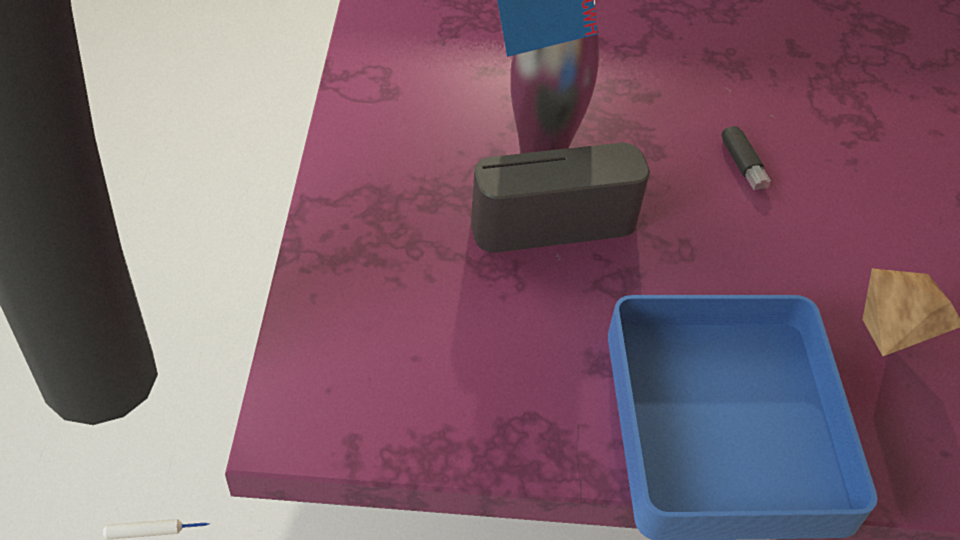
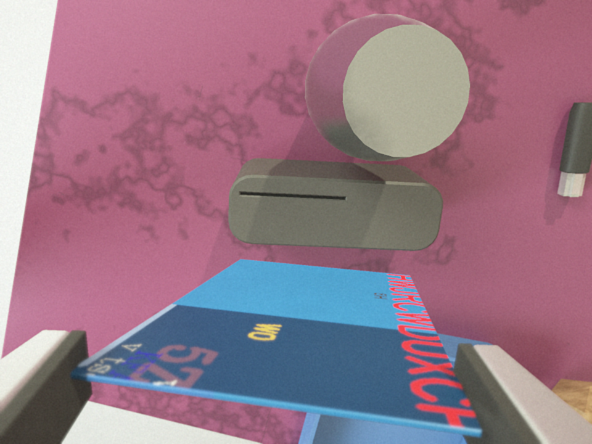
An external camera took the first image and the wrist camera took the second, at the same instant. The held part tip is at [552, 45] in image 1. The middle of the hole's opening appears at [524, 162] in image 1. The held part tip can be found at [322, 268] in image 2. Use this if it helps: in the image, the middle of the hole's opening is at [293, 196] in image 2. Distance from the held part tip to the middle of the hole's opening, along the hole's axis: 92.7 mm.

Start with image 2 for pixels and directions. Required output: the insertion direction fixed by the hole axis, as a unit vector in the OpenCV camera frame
[-0.03, -0.30, 0.95]

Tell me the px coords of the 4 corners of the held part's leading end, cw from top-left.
[244, 259], [405, 274], [405, 277], [244, 262]

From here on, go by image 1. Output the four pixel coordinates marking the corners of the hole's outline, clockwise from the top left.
[484, 166], [564, 157], [565, 159], [484, 168]

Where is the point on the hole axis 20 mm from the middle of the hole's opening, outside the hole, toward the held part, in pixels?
[527, 140]

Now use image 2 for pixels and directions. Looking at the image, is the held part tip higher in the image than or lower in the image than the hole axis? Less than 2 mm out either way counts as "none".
none

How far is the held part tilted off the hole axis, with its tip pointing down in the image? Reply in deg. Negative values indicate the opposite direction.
+12

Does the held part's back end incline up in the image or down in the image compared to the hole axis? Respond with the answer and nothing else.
Up

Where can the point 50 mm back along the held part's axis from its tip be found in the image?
[300, 316]

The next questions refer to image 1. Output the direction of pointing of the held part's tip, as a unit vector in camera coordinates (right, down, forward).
[0.17, 0.74, 0.65]

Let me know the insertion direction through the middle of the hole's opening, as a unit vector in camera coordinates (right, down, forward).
[-0.05, 0.64, 0.77]

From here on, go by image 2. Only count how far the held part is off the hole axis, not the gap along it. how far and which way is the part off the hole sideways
8.2 mm right

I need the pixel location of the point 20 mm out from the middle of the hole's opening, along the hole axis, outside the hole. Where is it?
[293, 206]

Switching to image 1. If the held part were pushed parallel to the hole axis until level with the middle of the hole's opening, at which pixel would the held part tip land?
[536, 160]

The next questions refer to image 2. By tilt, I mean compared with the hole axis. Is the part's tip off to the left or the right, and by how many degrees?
The right, 10°

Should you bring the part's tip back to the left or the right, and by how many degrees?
The left, 10°

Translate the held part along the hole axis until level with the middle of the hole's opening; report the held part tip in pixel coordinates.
[309, 196]

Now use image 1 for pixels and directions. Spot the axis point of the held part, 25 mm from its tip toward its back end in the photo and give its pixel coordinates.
[546, 6]

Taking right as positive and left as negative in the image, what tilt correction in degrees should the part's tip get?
-14°
